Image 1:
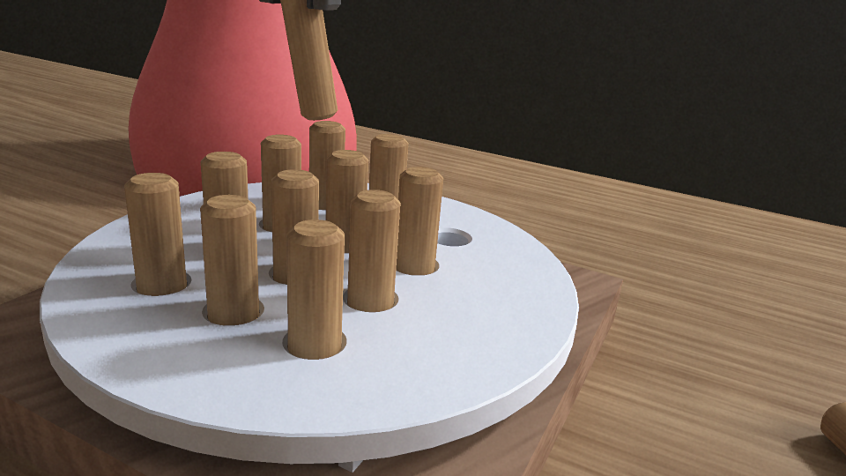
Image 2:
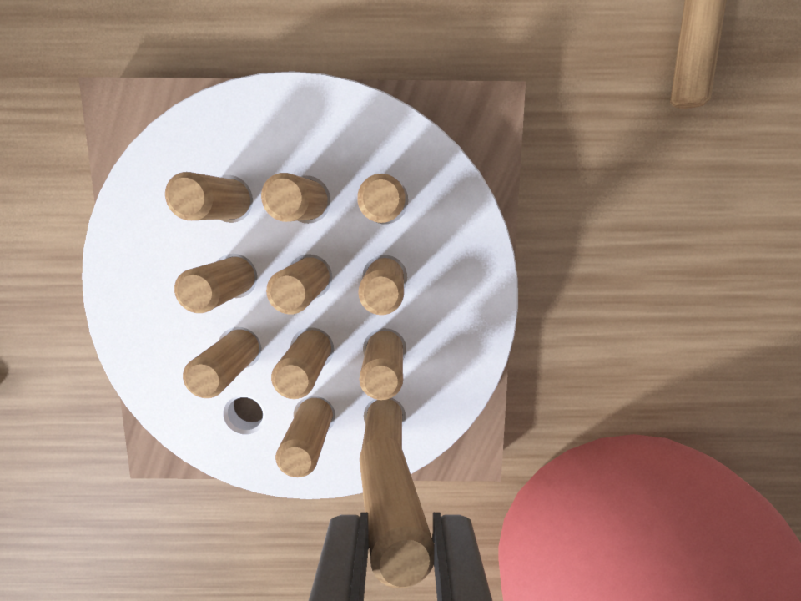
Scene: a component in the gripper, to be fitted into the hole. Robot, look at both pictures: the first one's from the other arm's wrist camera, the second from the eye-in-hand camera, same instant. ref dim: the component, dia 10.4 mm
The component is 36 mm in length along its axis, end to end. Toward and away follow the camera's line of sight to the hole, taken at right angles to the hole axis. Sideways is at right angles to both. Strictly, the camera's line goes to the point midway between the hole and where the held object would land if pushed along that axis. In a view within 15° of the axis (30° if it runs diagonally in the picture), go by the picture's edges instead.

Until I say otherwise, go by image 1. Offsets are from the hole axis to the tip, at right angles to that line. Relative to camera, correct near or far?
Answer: Near
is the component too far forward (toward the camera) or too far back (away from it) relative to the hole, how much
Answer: too far back, 17.7 mm
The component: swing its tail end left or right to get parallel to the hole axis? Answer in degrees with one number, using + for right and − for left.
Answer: 10
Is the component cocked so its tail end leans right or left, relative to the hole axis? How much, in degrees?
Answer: left, 10°
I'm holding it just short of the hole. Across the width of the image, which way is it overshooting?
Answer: To the left.
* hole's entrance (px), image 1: [449, 236]
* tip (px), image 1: [320, 116]
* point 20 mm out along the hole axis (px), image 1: [457, 168]
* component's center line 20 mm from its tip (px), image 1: [308, 43]
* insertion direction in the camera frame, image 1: [-0.08, 0.91, 0.41]
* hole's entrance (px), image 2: [244, 415]
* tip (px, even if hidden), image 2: [381, 455]
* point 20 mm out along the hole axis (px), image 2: [216, 451]
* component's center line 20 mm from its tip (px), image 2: [391, 503]
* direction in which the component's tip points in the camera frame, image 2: [-0.14, -0.11, 0.98]
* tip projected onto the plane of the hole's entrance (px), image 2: [385, 405]
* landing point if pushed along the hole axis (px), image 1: [319, 205]
